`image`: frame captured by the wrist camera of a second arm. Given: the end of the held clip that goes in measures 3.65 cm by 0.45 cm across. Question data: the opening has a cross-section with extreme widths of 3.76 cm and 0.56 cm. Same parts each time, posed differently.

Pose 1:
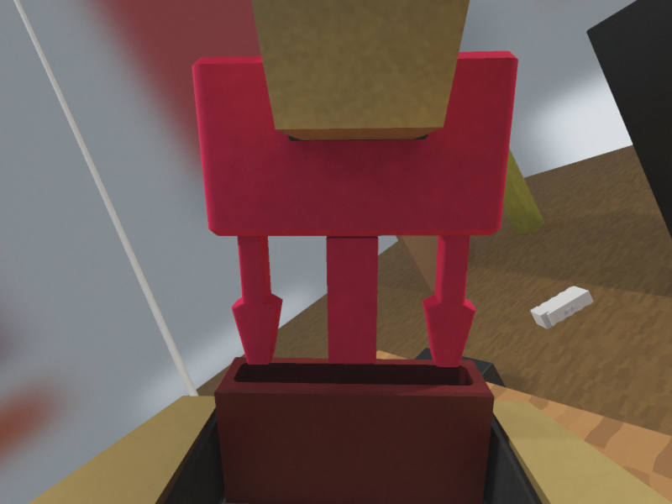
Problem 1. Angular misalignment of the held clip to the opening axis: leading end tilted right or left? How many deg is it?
0 degrees
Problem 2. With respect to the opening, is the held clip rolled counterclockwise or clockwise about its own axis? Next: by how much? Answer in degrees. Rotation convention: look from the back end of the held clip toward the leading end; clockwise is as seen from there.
0 degrees
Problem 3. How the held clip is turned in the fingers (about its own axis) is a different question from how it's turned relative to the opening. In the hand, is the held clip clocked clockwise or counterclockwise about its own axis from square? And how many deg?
0 degrees
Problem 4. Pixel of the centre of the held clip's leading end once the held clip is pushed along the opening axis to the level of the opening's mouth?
(352, 373)
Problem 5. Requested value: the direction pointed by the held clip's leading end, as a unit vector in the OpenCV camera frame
[0.01, 0.97, 0.25]

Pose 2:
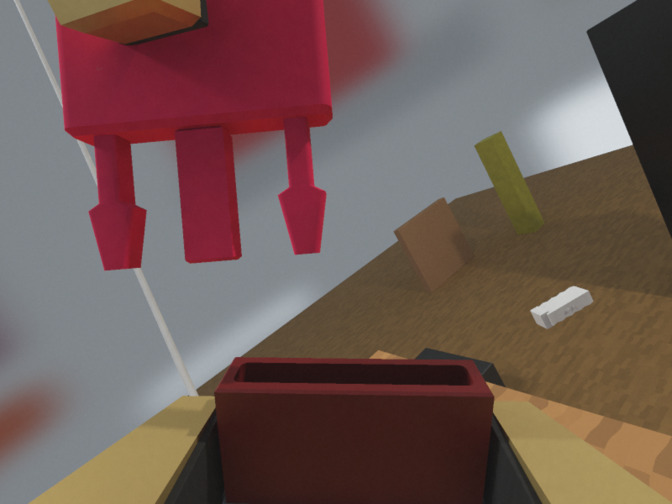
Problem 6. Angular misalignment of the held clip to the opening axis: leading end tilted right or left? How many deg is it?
Right, 2 degrees
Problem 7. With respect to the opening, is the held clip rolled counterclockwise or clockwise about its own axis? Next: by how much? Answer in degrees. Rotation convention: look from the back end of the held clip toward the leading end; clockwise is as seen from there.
Counterclockwise, 1 degree
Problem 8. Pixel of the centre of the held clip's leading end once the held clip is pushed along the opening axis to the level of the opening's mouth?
(225, 365)
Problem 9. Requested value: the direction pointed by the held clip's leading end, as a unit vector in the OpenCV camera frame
[0.08, 1.00, 0.00]

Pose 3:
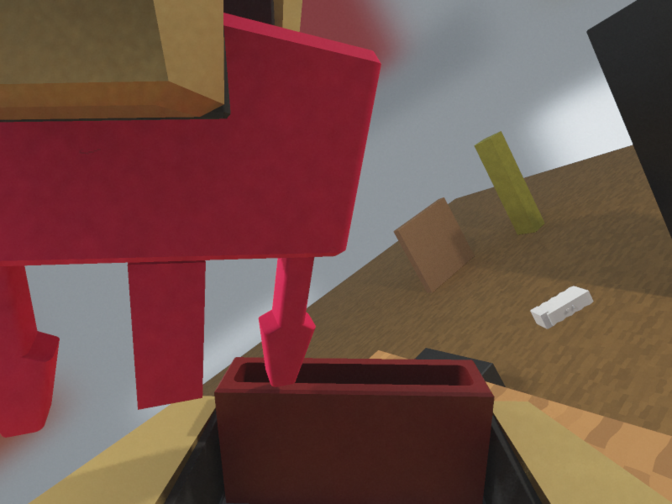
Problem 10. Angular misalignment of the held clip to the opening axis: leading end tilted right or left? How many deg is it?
Left, 8 degrees
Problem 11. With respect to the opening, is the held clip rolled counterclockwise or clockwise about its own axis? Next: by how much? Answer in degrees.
Counterclockwise, 27 degrees
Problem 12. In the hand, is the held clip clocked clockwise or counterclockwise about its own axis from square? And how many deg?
Counterclockwise, 27 degrees
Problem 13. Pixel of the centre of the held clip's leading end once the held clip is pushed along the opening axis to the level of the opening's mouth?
(175, 421)
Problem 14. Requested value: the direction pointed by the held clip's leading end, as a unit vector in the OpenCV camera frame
[-0.16, 0.91, 0.39]

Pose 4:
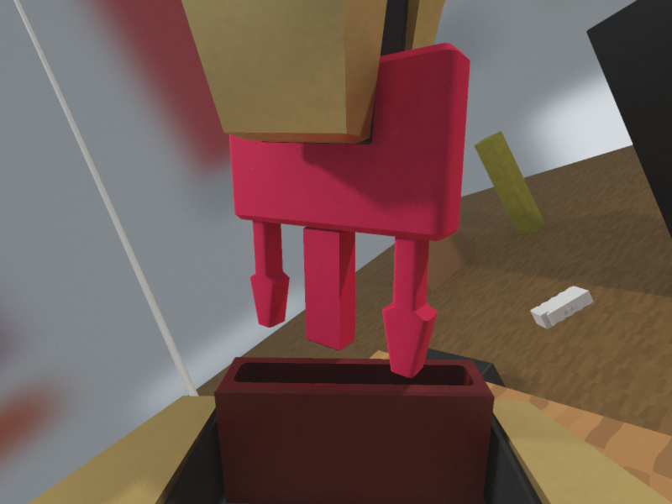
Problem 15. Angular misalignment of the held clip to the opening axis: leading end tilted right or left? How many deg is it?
0 degrees
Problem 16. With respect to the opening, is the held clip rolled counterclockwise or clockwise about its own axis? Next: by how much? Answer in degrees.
Clockwise, 34 degrees
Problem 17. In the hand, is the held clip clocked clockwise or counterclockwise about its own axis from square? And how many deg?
Clockwise, 11 degrees
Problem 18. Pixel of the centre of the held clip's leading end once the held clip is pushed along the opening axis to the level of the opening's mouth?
(330, 355)
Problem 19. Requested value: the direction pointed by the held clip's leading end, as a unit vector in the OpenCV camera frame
[0.01, 0.98, 0.22]

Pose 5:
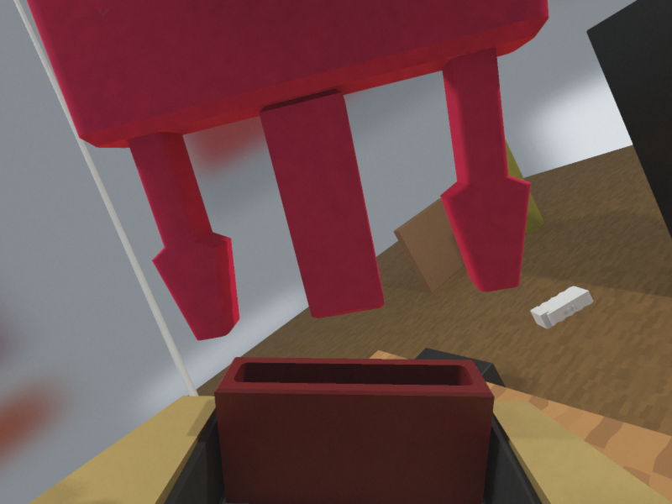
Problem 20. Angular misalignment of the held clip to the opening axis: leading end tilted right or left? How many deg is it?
Right, 12 degrees
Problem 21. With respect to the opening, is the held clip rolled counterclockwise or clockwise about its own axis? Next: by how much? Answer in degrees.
Clockwise, 2 degrees
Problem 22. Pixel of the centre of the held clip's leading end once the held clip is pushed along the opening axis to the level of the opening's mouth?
(349, 454)
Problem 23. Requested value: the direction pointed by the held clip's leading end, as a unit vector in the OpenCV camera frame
[0.21, 0.95, 0.24]

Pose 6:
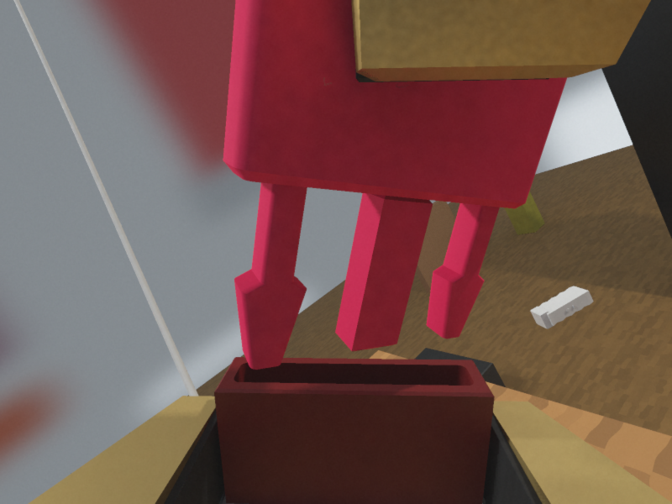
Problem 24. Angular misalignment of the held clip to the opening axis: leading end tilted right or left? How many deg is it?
Left, 11 degrees
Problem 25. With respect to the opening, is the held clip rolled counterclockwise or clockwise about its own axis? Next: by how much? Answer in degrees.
Counterclockwise, 31 degrees
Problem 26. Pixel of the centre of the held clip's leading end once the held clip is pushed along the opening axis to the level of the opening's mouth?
(364, 400)
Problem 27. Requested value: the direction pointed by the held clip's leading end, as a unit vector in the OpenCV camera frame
[-0.17, 0.94, 0.29]

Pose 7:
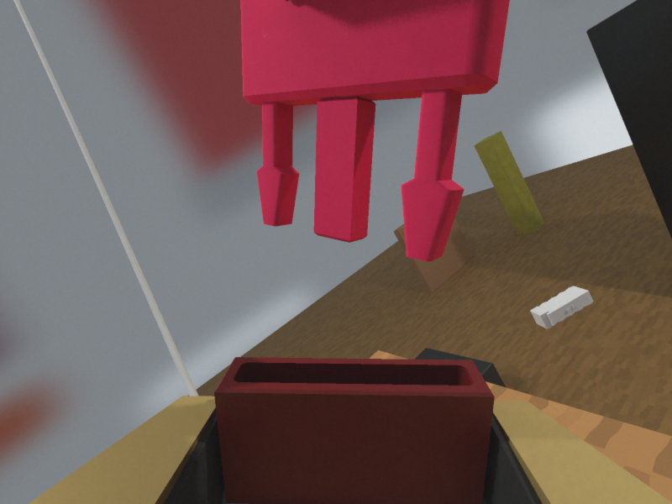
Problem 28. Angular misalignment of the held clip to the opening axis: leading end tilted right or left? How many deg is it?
Left, 3 degrees
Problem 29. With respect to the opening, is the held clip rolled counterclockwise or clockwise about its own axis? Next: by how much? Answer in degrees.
Clockwise, 37 degrees
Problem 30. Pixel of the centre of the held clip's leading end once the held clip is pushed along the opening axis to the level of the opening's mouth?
(341, 357)
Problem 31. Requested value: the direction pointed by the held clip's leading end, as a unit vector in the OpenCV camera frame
[-0.04, 0.96, 0.26]

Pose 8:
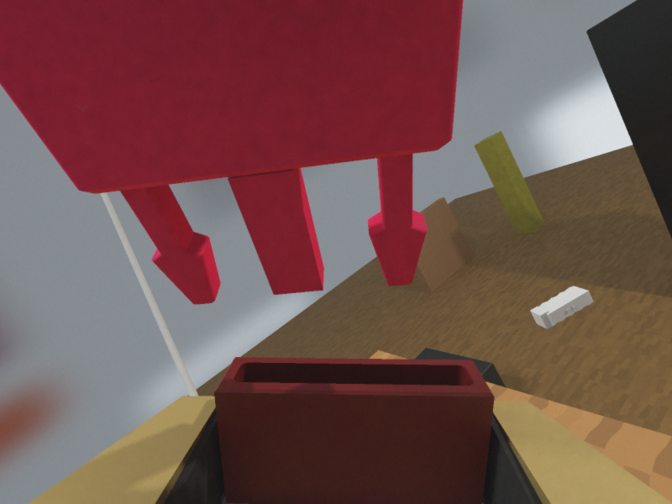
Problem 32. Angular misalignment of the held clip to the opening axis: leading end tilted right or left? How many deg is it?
Right, 8 degrees
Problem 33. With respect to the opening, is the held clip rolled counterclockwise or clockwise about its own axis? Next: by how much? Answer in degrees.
0 degrees
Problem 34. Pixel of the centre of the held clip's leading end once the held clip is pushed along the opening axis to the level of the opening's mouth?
(303, 375)
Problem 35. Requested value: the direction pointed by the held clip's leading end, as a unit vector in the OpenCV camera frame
[0.14, 0.73, 0.67]
